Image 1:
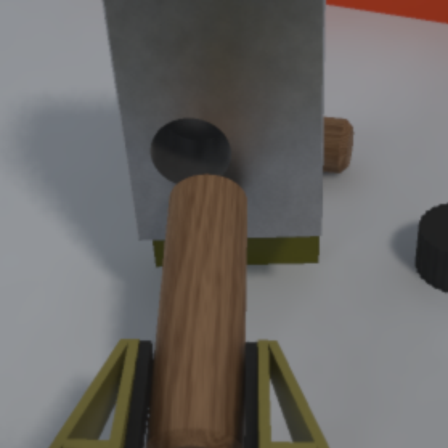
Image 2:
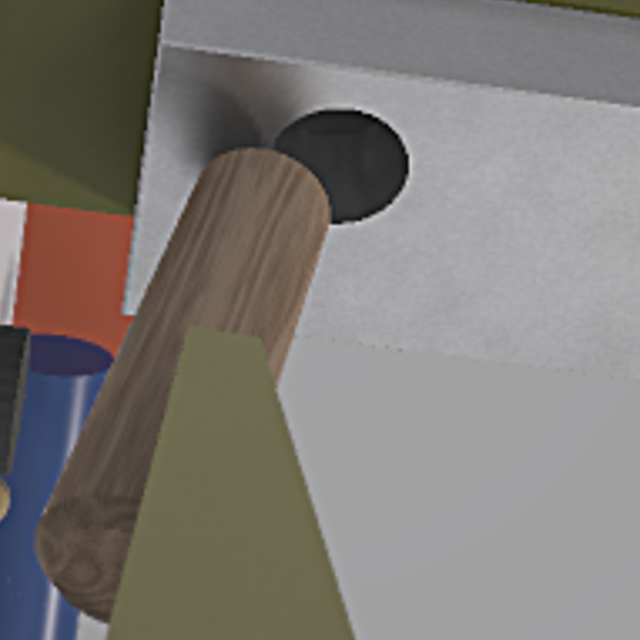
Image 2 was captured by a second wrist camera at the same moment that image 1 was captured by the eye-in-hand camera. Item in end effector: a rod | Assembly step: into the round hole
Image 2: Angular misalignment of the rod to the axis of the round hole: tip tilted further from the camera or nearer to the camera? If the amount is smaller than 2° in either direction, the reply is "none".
Further

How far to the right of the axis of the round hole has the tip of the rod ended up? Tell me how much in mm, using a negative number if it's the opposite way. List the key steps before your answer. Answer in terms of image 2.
Tip at x=265, y=198, round hole at x=337, y=167
Gap along the axis ≈ 3.4 mm
Pushed straight in, it lands at x=265, y=180
Its miss has a component of 72.7 px to the left
Scale that way ≈ 8.53 px/mm
Offset = 72.7 / 8.53 = 8.5 mm
Answer: -8.5

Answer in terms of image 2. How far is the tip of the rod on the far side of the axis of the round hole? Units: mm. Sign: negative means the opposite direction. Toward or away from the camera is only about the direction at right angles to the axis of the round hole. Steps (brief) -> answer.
Image 2: tip at x=265, y=198, round hole at x=337, y=167
Image 1: tip at x=208, y=194, round hole at x=190, y=153
Let g be the gap along the axis, d the offset away from image 2's camera, and s the offset to the right in image 2
s ≈ -8.5 mm
In image 2 it looks 3.1 mm out along the axis: 0.58 g + 0.81 d + 0.03 s = 3.1
In image 1 it looks 8.0 mm out along the axis: 0.54 g - 0.3 d - 0.79 s = 8.0
Solving: g = 3.3 mm, d = 1.7 mm
Answer: 1.7

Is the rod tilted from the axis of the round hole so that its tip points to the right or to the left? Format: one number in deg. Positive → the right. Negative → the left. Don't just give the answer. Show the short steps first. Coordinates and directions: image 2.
Tip at x=265, y=198
50 mm back along its center line: x=145, y=505
If it were straight, that would be at x=258, y=530
The difference has a component of 112.4 px to the left
At about 11.14 px/mm, that's 112.4 / 11.14 = 10.1 mm
Its rear end leans asin(10.1 / 50) = 12° that way, so its tip points to the right
Answer: 12
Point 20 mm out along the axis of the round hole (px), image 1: x=183, y=211
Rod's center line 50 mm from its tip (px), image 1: x=196, y=413
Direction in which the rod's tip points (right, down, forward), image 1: [0.02, -0.75, 0.66]
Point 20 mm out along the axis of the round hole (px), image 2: x=342, y=276
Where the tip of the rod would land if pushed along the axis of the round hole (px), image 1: x=209, y=185
